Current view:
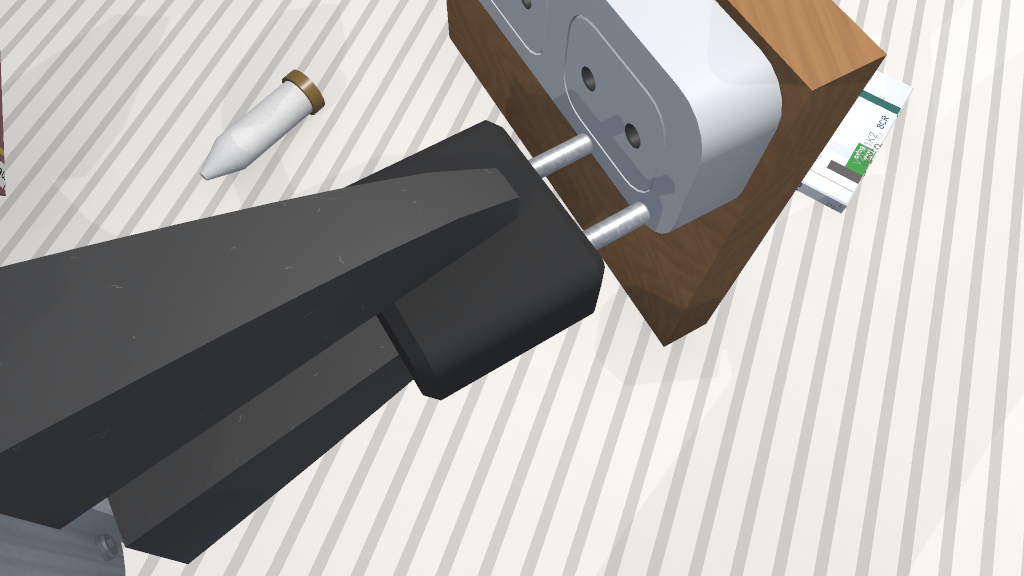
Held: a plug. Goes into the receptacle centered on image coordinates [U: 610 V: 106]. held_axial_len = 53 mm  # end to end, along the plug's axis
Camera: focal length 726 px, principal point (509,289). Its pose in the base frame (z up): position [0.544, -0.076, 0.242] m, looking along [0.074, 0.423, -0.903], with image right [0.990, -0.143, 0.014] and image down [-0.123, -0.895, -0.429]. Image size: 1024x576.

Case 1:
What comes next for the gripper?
Shift the plug 14 mm up in the image and 26 mm away from the camera. Then push it straight in.
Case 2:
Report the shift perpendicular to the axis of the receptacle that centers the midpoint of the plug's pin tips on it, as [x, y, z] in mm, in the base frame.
[-8.9, 23.1, -15.9]
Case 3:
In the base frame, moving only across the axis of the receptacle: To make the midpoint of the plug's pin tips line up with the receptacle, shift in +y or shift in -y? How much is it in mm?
+y, 23 mm
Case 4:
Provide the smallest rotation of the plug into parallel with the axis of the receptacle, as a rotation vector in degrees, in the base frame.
[0, 0, -2]
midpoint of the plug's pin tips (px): (615,175)
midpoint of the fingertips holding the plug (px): (512,229)
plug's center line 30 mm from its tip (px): (483,245)
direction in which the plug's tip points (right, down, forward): [0.85, -0.47, 0.24]
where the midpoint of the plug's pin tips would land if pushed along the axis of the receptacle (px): (687,141)
